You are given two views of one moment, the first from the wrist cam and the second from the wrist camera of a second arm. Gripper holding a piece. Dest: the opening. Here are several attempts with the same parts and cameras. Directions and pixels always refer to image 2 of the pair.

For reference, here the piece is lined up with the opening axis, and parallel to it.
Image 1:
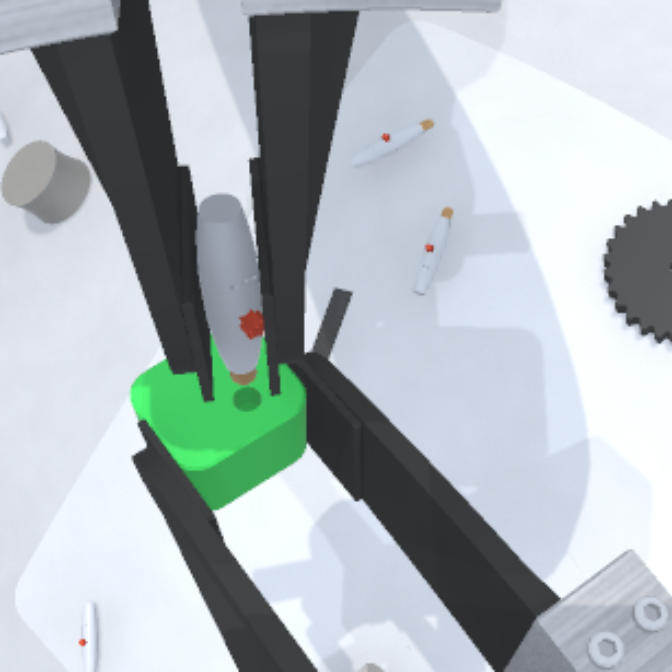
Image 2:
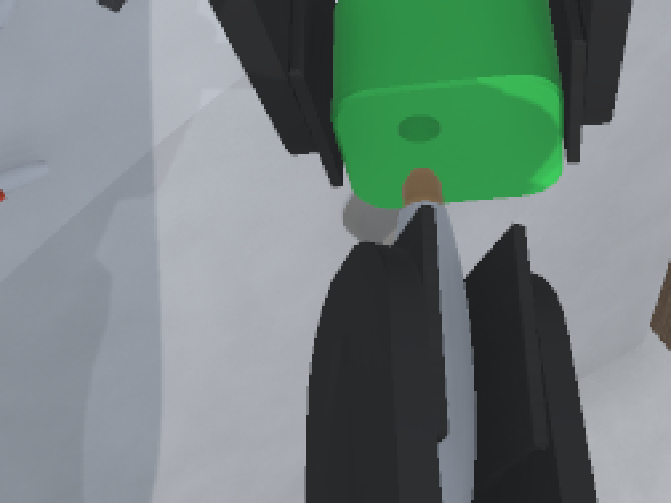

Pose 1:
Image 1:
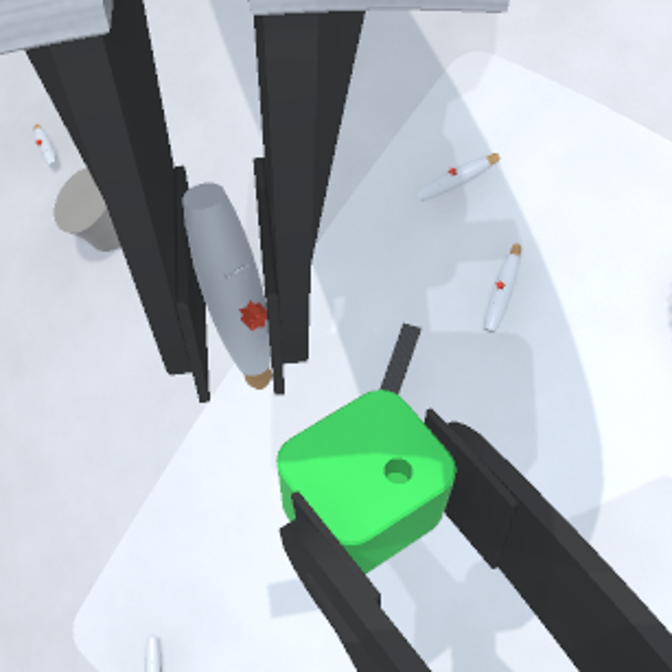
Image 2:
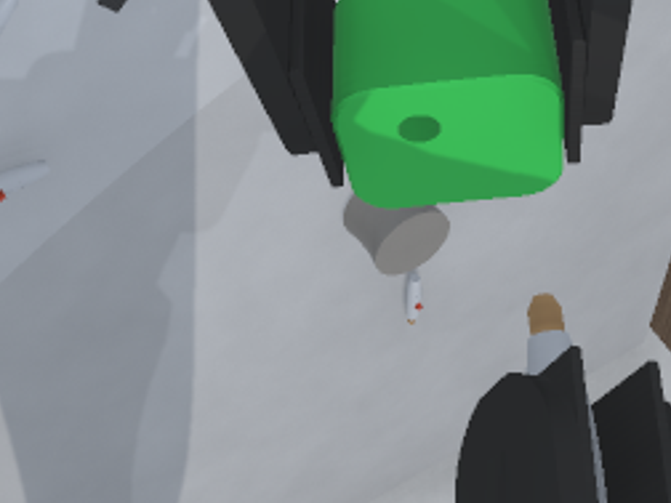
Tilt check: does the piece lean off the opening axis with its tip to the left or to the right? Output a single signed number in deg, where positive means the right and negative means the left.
-2.4
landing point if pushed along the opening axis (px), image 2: (533, 220)
